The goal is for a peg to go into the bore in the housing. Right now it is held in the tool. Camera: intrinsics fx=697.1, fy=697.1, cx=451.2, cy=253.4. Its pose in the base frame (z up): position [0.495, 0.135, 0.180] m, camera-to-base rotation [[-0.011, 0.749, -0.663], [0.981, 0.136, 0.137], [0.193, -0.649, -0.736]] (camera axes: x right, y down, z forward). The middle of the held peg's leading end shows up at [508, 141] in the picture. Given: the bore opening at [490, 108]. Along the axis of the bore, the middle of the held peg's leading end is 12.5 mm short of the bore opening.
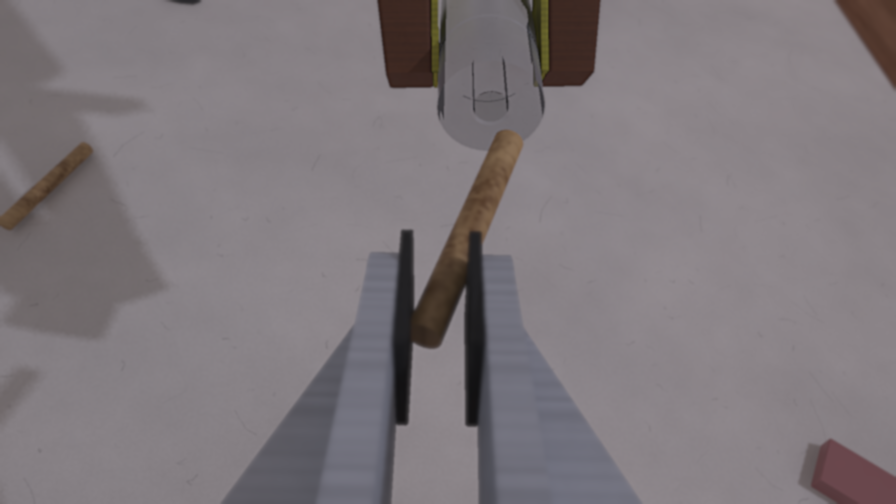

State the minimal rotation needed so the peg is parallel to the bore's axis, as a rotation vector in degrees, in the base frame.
[0, -5, 18]
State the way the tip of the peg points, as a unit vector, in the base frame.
[-0.95, 0.30, 0.06]
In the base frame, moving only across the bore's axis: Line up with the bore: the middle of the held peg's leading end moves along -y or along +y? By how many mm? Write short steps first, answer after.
Move right ≈ -2.6 mm, along [-0.01, 0.96, 0.29]
Move farther from the camera ≈ 2.1 mm, along [0.02, 0.29, -0.96]
y: -2.6 × 0.96 + 2.1 × 0.29 = -1.9 mm
Answer: -y, 1.9 mm
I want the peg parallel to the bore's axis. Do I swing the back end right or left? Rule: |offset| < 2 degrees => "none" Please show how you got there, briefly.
Tip at [508, 141]
30 mm back along its center line: [449, 277]
If it were straight, that would be at [519, 282]
The difference has a component of 70.0 px left
At about 7.48 px/mm, that's 70.0 / 7.48 = 9.4 mm
Its back end leans asin(9.4 / 30) = 18° that way, so its tip points right
Answer: Right
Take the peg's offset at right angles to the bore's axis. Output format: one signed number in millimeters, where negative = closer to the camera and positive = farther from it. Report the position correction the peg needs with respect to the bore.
2.1
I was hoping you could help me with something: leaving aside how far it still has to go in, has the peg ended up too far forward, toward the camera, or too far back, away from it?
forward
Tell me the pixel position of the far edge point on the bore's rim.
[491, 123]
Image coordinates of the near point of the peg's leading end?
[508, 129]
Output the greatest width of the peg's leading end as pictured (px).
30 px
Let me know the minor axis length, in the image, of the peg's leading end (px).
23 px
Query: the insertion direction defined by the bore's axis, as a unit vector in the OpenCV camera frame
[0.01, -0.73, 0.68]
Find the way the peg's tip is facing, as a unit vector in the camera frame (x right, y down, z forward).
[0.32, -0.71, 0.63]
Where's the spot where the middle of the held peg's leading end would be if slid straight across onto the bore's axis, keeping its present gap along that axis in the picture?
[493, 153]
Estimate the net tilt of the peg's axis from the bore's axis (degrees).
18 degrees
